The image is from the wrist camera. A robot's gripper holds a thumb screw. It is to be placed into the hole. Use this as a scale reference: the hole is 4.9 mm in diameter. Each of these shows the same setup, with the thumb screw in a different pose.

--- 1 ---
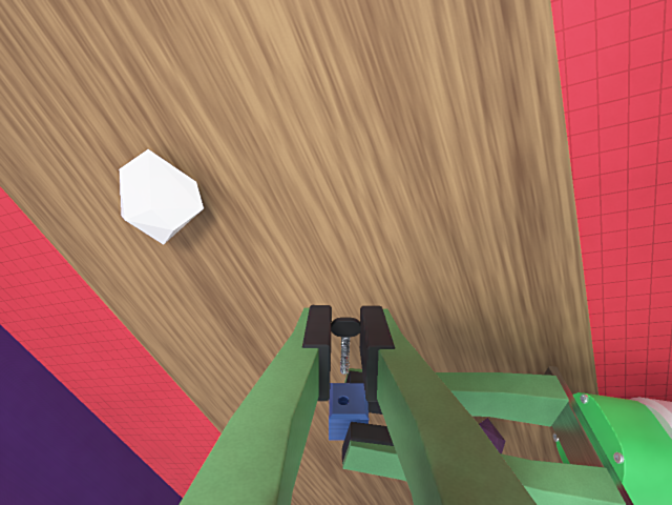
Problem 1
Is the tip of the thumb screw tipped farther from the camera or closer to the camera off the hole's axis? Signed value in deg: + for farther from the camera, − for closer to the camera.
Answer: 0

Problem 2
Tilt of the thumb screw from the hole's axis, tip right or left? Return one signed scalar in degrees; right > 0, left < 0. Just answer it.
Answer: 0
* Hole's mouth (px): (343, 400)

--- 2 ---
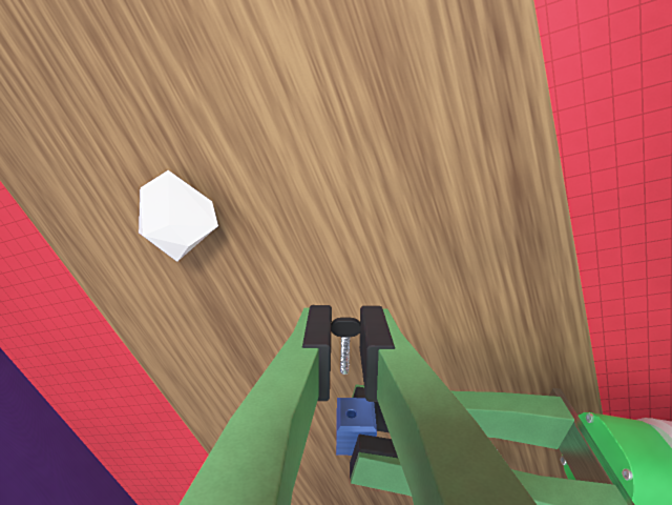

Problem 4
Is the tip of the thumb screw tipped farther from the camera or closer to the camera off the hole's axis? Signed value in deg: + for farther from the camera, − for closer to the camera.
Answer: 6

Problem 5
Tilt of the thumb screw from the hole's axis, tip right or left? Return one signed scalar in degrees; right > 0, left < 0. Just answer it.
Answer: 0
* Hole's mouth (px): (351, 413)

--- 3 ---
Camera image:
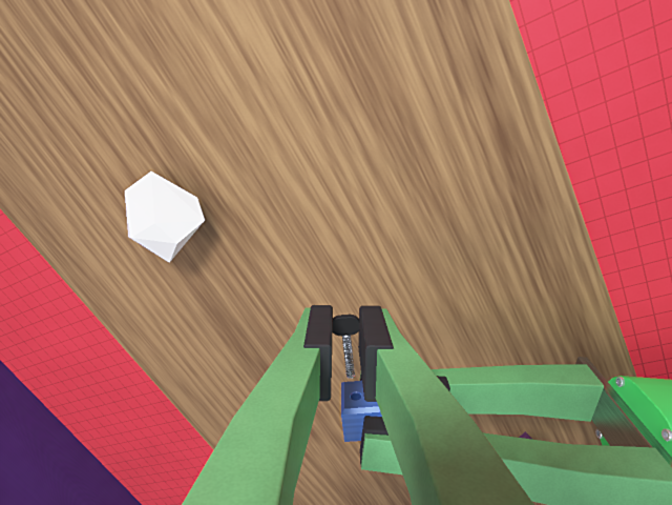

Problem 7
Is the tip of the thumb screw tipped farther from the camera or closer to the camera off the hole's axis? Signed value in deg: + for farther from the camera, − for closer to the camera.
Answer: 0

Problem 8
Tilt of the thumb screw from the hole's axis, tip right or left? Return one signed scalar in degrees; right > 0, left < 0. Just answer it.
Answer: 0
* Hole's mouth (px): (355, 395)

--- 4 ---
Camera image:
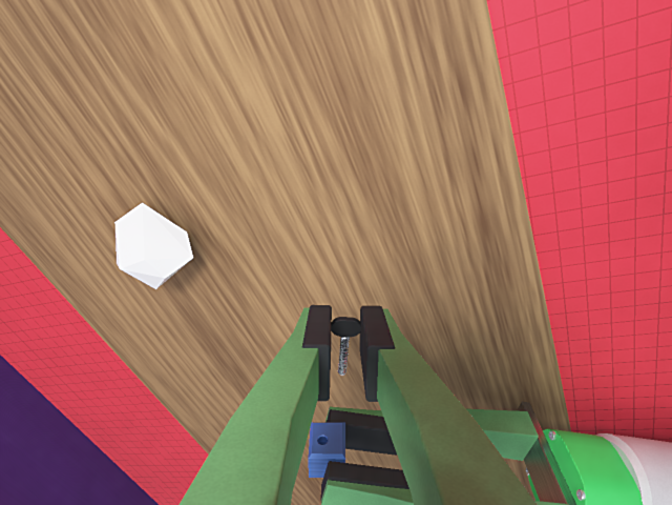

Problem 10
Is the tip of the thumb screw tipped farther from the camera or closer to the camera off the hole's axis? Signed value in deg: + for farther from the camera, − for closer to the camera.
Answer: 0

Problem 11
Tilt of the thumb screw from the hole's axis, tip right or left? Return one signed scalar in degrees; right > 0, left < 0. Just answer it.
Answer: -3
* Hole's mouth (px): (322, 439)

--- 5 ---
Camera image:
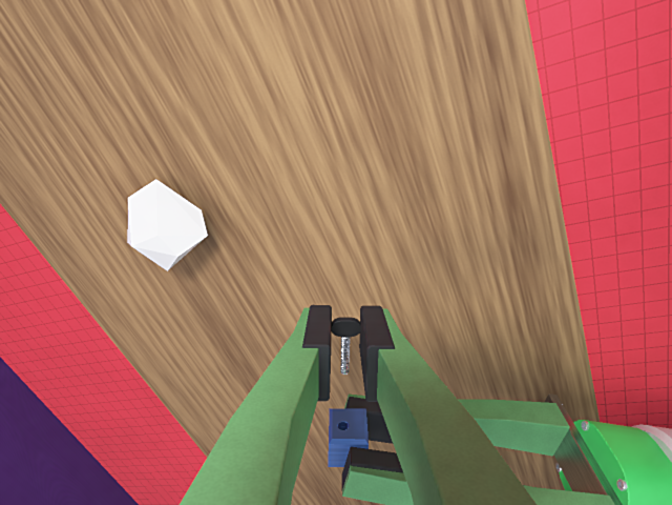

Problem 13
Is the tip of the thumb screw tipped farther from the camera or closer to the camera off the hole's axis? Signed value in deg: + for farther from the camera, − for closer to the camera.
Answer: 5

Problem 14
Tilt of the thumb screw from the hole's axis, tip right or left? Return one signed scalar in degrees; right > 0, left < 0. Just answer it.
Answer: 0
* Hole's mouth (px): (343, 425)

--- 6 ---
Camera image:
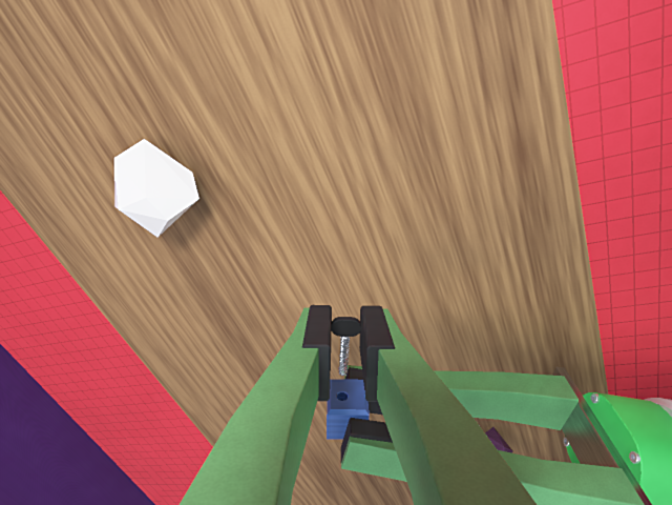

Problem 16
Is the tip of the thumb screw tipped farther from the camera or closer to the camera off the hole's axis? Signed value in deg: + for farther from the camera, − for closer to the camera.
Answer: 1

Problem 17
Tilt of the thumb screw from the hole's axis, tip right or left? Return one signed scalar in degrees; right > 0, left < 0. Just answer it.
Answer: -2
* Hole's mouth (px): (342, 395)

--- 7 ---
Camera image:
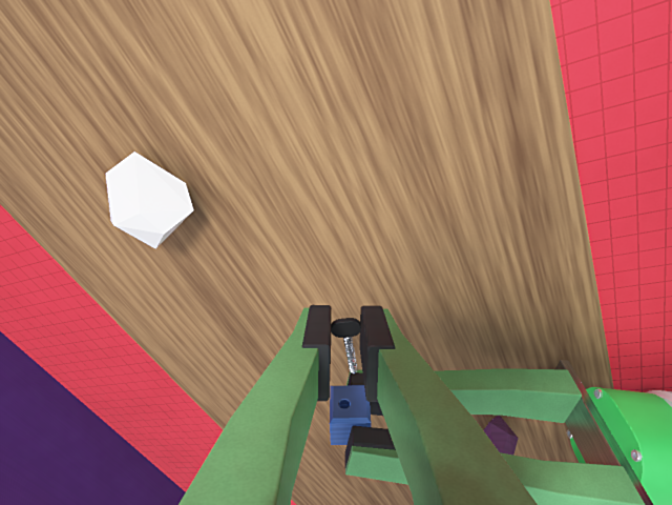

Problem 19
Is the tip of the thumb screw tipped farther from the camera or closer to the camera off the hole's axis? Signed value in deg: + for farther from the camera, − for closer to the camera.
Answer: 1

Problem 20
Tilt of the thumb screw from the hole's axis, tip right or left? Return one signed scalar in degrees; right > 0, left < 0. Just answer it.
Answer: 7
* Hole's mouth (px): (344, 403)
